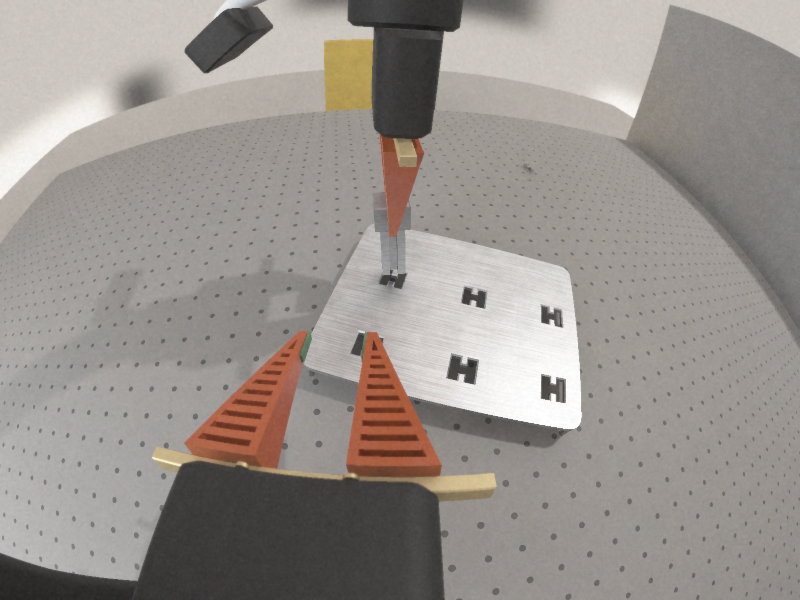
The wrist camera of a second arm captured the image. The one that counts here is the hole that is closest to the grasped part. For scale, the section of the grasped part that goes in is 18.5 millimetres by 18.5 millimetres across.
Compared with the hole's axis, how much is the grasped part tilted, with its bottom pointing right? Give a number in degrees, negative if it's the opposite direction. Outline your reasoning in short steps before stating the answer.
Bottom at (393, 267)
20 mm back along its center line: (392, 248)
If it were straight, that would be at (394, 249)
The difference has a component of 1.9 px left
At about 1.26 px/mm, that's 1.9 / 1.26 = 1.5 mm
Its tail end leans asin(1.5 / 20) = 4° that way, so its bottom points right
Final answer: +4
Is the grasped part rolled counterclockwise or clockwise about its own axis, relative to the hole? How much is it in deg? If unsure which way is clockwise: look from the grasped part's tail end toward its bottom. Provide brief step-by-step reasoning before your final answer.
Across its bottom, its midline runs from (382, 268) to (404, 266)
Matched to the hole, that would run from (382, 265) to (403, 268)
So it's rolled about 20° counterclockwise
Final answer: Counterclockwise, 20 degrees
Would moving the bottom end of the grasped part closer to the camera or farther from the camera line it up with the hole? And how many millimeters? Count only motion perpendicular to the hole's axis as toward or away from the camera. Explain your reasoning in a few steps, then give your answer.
Bottom at (393, 267), hole at (393, 277)
Gap along the axis ≈ 8.9 mm
Pushed straight in, it lands at (392, 274)
Its miss has a component of 3.0 px farther from the camera
Scale that way ≈ 0.84 px/mm
Offset = 3.0 / 0.84 = 3.6 mm
Final answer: Closer, 3.6 mm
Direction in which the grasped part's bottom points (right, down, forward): [0.01, 0.69, 0.73]
